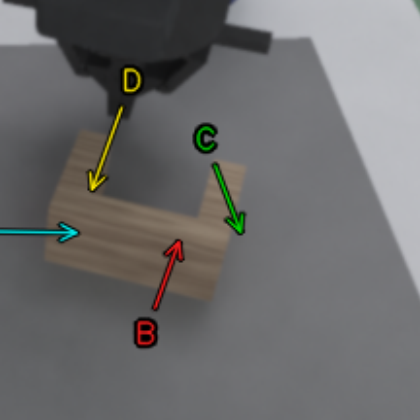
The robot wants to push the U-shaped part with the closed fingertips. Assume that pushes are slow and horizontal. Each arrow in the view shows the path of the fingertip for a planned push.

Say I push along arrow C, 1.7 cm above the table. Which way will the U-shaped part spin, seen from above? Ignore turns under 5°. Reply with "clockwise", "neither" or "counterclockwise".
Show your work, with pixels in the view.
The push goes from (215, 165) to (240, 231).
In the view, it goes mostly down.
The center of mass is at (141, 222).
The push's line passes right of the center of mass.
Pushing down, right of the center of mass, turns it clockwise.
Answer: clockwise
